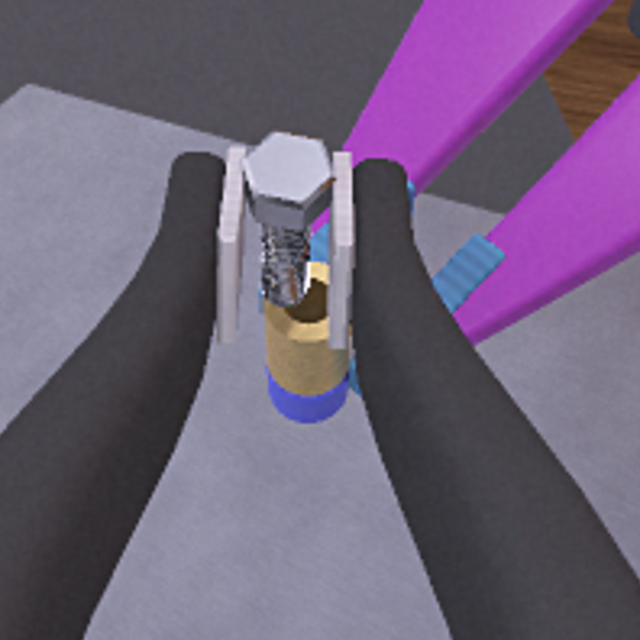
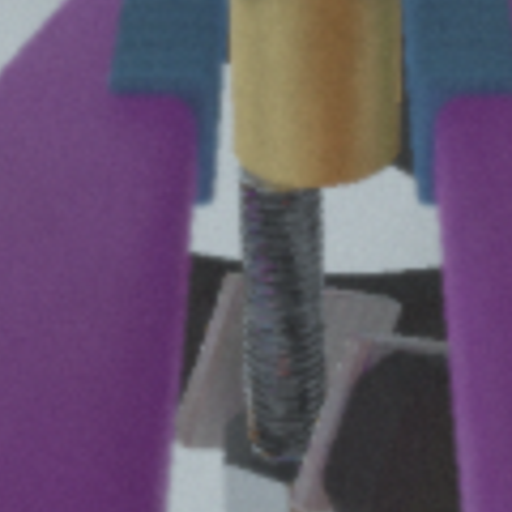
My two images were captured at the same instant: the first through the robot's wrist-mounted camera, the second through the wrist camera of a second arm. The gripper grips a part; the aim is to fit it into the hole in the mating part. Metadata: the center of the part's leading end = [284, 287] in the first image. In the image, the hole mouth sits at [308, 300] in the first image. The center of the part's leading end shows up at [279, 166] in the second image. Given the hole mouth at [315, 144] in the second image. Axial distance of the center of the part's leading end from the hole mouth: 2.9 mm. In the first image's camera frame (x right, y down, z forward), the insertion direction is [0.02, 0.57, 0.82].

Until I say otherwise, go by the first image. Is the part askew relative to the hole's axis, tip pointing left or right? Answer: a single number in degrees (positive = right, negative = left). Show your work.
Tip at [284, 287]
20 mm back along its center line: [287, 205]
If it were straight, that would be at [281, 206]
The difference has a component of 5.7 px right
At about 8.83 px/mm, that's 5.7 / 8.83 = 0.6 mm
Its back end leans asin(0.6 / 20) = 2° that way, so its tip points left
Answer: -2

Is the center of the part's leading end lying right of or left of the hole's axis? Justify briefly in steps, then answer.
Tip at [284, 287], hole at [308, 300]
Gap along the axis ≈ 2.9 mm
Pushed straight in, it lands at [284, 297]
Its miss has a component of 23.9 px left
Scale that way ≈ 7.96 px/mm
Offset = 23.9 / 7.96 = 3.0 mm
Answer: left

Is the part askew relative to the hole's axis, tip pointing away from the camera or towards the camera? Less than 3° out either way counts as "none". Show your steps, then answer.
Tip at [284, 287]
20 mm back along its center line: [287, 205]
If it were straight, that would be at [281, 206]
The difference has a component of 1.1 px away from the camera
At about 7.62 px/mm, that's 1.1 / 7.62 = 0.1 mm
Its back end leans asin(0.1 / 20) = 0° that way
Answer: none
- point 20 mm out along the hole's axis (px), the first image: [308, 221]
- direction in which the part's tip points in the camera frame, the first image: [-0.01, 0.58, 0.81]
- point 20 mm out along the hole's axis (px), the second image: [315, 384]
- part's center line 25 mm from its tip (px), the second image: [288, 461]
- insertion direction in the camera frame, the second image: [0.00, -0.89, -0.45]
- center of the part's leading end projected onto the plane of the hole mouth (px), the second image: [279, 131]
